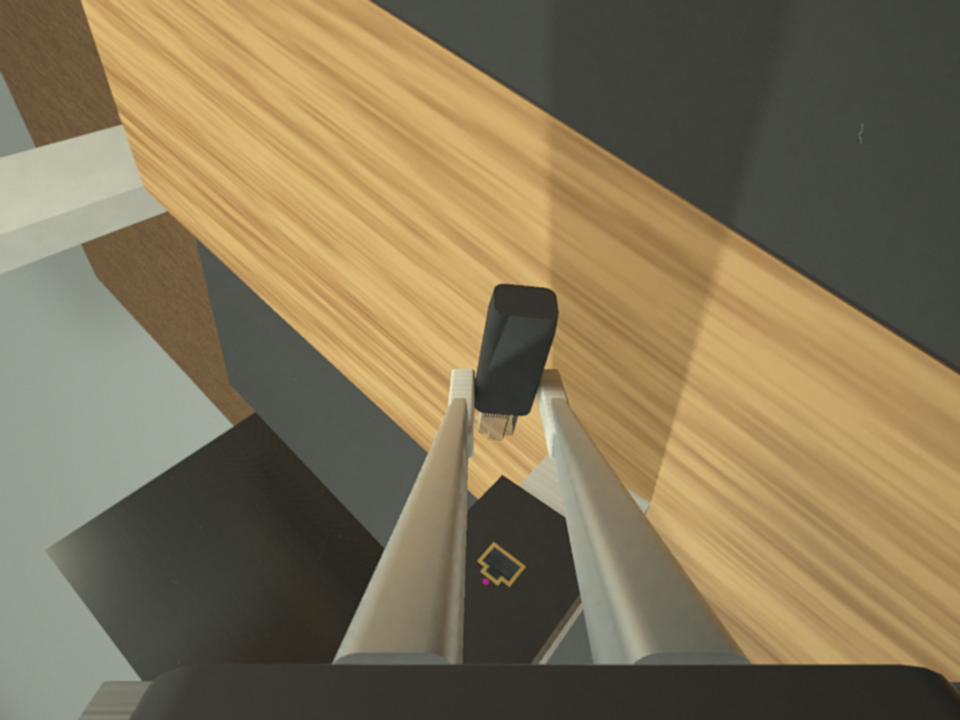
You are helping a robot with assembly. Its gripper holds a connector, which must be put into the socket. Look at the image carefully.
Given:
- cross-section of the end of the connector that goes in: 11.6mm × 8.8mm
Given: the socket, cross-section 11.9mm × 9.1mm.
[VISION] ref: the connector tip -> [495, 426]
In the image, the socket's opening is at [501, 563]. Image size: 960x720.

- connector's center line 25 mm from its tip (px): [507, 377]
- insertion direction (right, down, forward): [0.00, 0.73, 0.68]
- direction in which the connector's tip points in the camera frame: [-0.12, 0.68, 0.73]
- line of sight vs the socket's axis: 27 degrees
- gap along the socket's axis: 0.042 m
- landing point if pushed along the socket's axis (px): [493, 497]

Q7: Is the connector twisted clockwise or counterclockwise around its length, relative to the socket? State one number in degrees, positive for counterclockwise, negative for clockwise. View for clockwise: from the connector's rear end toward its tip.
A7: +40

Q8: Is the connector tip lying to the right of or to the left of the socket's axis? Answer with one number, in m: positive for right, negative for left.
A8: -0.004

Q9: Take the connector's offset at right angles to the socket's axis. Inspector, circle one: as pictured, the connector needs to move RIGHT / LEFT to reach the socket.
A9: Right

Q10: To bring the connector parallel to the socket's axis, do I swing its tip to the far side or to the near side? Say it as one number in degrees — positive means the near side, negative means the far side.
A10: +4

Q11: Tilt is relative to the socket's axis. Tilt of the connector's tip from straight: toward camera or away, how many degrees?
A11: Away, 4°

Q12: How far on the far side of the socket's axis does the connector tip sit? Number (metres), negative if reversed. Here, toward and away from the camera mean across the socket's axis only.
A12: +0.027

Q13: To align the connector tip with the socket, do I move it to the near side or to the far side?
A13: near side
